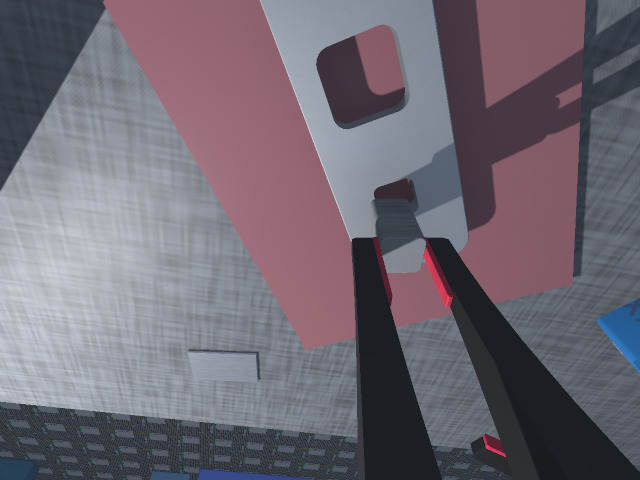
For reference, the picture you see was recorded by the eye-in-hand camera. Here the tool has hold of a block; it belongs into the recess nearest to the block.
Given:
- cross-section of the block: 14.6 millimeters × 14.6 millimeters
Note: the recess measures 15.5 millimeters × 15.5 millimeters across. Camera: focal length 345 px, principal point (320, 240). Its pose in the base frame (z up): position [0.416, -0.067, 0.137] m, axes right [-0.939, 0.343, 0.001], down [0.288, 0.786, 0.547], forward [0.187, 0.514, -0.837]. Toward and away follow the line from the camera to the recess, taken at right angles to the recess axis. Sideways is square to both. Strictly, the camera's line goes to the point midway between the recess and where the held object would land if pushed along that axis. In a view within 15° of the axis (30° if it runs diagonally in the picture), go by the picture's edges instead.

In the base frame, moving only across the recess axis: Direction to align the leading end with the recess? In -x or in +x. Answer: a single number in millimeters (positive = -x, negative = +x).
4.8
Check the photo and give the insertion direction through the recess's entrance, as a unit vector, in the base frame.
[0.00, 0.00, -1.00]
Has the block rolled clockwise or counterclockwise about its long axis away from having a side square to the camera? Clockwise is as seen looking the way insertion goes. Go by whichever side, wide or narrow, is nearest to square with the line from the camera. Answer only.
Clockwise
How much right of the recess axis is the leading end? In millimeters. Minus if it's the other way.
-5.0
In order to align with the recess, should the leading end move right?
Yes
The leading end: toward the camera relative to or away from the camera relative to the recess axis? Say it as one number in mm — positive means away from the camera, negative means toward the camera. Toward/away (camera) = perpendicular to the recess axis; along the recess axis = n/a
2.5
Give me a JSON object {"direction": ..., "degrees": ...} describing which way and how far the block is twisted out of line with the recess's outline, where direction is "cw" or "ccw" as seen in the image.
{"direction": "cw", "degrees": 20}
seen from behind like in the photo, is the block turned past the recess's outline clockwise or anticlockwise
clockwise
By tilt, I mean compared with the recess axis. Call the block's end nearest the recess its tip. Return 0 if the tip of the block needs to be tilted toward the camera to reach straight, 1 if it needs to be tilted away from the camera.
1
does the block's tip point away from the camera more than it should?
no
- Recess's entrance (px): (396, 200)
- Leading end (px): (387, 214)
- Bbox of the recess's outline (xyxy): [371, 176, 419, 222]
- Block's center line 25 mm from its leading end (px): (401, 254)
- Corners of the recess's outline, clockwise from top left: (371, 189), (411, 176), (419, 210), (382, 222)
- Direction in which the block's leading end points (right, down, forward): [-0.01, -0.58, 0.81]
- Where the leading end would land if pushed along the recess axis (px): (386, 209)
